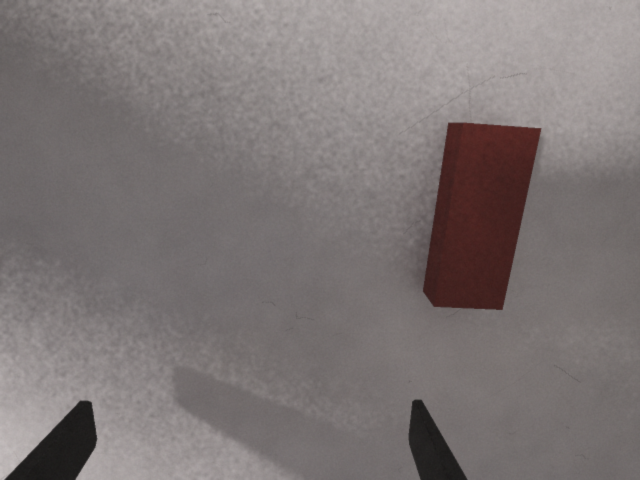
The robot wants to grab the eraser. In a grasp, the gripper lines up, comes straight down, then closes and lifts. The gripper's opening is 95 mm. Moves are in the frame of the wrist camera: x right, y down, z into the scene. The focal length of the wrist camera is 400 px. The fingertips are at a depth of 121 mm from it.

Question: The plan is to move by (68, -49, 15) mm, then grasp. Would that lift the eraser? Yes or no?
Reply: Yes

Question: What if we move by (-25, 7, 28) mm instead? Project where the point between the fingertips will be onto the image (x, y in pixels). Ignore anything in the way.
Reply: (200, 403)

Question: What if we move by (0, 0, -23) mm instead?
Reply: (240, 461)
